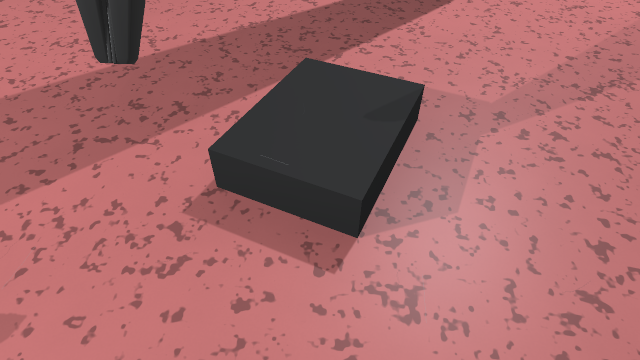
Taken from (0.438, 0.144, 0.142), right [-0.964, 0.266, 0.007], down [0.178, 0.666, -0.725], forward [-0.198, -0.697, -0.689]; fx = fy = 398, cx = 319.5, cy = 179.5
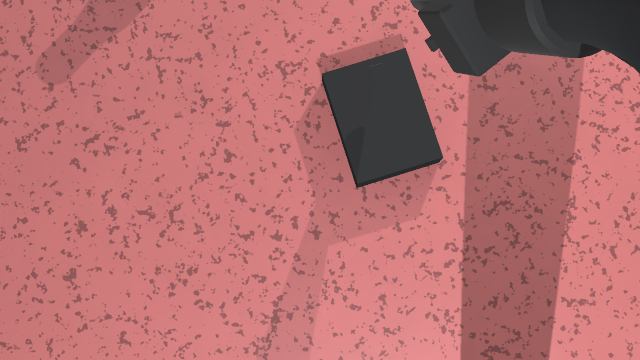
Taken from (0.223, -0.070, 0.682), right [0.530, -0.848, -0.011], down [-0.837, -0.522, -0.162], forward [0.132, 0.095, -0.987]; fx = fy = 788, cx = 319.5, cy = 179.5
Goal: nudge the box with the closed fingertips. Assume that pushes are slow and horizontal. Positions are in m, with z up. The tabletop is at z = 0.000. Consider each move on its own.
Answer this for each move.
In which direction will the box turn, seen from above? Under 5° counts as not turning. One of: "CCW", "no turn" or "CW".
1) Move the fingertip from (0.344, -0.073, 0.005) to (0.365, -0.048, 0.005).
no turn
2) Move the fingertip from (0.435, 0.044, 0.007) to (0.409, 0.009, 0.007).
no turn
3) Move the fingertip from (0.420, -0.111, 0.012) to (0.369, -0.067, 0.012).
CW
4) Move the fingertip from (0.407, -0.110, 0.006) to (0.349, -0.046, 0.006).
CW
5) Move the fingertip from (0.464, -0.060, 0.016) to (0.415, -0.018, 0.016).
CCW
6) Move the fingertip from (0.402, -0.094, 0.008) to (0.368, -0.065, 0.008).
CW
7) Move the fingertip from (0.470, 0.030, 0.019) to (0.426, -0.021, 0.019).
CW
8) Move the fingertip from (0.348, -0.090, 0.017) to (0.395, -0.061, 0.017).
CCW
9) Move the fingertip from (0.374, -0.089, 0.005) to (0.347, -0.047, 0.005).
CW
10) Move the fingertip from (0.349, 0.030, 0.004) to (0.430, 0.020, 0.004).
CW
